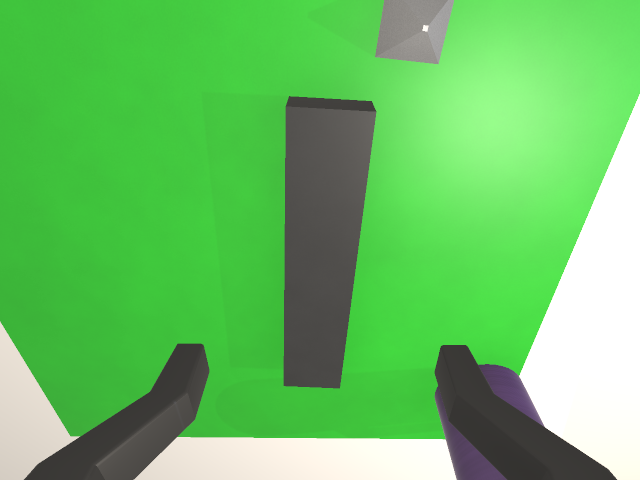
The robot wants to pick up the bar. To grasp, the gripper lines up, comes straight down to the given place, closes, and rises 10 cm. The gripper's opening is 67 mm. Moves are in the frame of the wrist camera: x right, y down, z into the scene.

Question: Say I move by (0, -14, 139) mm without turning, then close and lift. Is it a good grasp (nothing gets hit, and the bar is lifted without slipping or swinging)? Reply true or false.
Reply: true

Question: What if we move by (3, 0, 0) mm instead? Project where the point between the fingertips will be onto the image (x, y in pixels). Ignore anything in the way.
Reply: (332, 359)

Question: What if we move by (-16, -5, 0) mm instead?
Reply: (265, 342)
